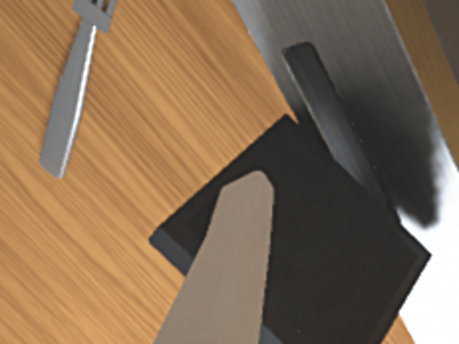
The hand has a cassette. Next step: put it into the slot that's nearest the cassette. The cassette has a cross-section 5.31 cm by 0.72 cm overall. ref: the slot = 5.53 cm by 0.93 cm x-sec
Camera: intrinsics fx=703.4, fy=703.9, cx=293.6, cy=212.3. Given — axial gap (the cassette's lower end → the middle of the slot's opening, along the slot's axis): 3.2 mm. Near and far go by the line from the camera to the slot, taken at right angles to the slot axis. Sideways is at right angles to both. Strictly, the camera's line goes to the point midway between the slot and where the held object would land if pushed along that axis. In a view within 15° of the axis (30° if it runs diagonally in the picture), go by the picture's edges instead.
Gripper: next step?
Swing the cassette's tail end 4 degrees to the right and 3 degrees further from the camera, pivoting on its leading end. Twist it 27 degrees clockwise, as seen from its tail end. Shift the cassette 9.0 mm to the left and 8.9 mm nearer to the camera. Then guide it straight in.

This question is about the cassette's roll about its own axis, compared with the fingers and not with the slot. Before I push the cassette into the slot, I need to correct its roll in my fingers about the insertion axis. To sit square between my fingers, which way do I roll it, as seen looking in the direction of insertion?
Clockwise

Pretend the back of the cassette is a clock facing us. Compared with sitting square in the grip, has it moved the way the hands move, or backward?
It has moved backward, 27°.

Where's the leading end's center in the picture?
(353, 190)

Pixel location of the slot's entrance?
(344, 142)

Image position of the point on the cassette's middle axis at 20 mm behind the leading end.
(318, 232)

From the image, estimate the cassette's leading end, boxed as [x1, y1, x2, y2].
[272, 111, 435, 266]

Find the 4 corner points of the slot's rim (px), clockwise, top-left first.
(279, 51), (309, 40), (402, 225), (373, 229)

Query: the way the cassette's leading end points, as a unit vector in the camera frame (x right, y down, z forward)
[0.47, -0.53, 0.70]

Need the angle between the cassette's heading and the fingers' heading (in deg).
29

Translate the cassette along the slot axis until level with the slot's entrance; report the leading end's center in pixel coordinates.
(357, 183)
